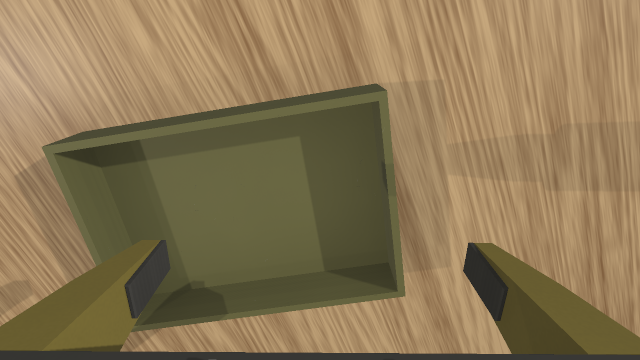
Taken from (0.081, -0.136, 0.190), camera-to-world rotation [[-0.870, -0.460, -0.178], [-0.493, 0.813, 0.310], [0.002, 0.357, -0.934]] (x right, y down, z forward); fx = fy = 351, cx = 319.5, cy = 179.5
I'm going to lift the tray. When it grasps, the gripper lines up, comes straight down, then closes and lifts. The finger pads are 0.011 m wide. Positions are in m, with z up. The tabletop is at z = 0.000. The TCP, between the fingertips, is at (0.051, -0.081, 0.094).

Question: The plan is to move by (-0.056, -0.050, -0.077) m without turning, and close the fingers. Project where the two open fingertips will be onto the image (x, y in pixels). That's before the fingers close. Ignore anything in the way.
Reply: (368, 143) and (555, 145)

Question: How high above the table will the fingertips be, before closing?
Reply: 0.017 m

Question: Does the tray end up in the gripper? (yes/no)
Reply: yes

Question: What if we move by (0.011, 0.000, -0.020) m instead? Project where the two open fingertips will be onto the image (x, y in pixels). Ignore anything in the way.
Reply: (162, 211) and (420, 213)

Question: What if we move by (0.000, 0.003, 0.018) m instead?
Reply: (137, 299) and (483, 302)
